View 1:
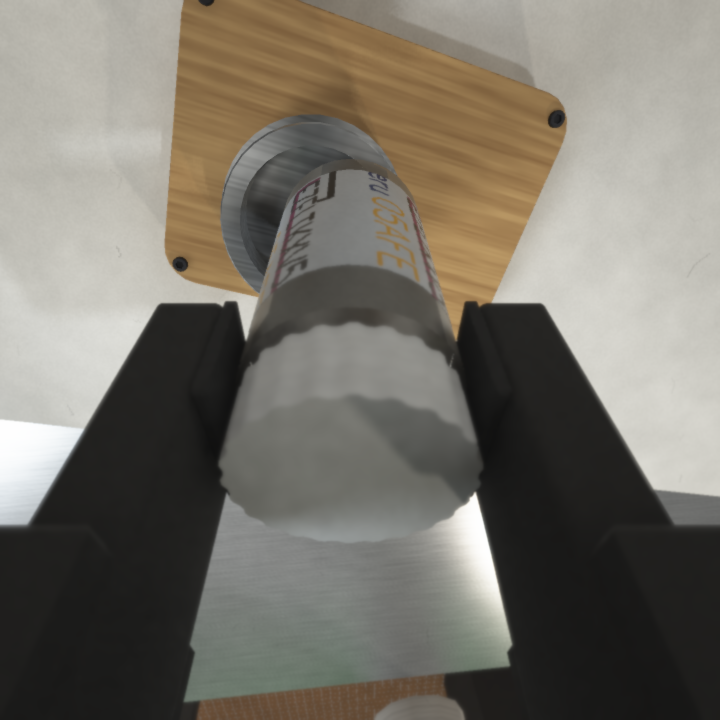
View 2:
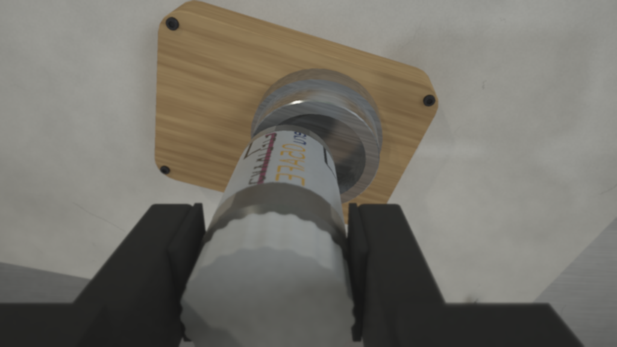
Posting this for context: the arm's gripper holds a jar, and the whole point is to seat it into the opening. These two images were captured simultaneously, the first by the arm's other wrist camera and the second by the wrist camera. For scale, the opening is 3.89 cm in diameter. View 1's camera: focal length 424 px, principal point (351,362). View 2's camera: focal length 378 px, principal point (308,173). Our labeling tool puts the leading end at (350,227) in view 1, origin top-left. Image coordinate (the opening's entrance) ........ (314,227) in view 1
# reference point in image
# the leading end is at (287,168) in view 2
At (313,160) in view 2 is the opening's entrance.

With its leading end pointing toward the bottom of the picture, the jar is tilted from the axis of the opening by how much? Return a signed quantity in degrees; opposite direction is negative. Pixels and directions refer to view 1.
-14
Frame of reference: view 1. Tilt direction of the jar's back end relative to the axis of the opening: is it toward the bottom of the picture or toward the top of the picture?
Down
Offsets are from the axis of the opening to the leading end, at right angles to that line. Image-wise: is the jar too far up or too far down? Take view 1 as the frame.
Too far up
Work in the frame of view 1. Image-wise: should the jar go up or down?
Down
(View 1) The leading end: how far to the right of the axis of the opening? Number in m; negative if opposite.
+0.0092
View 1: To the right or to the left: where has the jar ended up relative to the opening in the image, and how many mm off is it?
To the right, 9.2 mm
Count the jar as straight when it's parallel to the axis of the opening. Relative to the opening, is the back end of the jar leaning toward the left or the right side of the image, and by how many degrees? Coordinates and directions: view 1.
Toward the left side, 4 degrees
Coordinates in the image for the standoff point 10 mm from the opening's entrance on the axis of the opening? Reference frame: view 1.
(315,235)
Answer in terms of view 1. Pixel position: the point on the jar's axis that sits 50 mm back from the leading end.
(350,357)
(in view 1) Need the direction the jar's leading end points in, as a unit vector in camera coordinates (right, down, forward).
[0.00, -0.67, 0.74]
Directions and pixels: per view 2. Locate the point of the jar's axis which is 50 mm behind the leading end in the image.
(277,246)
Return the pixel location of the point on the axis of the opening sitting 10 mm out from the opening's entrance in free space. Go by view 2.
(311,176)
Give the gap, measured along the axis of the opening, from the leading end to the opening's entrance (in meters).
0.0049 m
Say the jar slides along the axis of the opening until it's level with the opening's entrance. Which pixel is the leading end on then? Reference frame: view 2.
(289,160)
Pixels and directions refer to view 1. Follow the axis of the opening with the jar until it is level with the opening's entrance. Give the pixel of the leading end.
(349,224)
